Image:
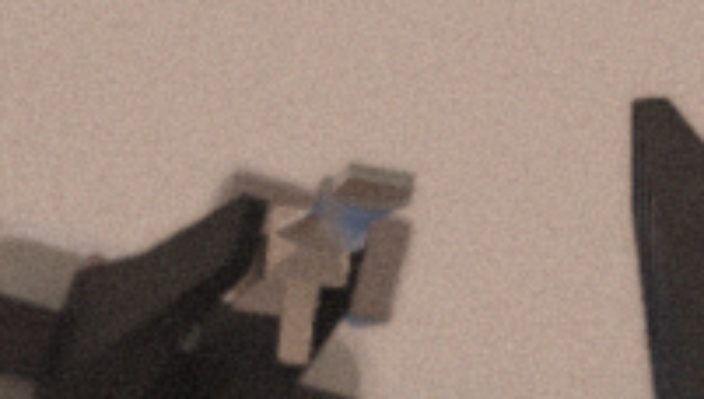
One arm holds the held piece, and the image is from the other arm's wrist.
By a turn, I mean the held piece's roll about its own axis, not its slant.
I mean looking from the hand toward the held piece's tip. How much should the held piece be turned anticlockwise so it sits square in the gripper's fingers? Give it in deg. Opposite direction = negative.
+8
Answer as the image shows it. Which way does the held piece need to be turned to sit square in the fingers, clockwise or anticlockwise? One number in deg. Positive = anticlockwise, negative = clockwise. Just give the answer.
-8
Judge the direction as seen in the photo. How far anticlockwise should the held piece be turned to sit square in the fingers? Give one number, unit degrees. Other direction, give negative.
-8
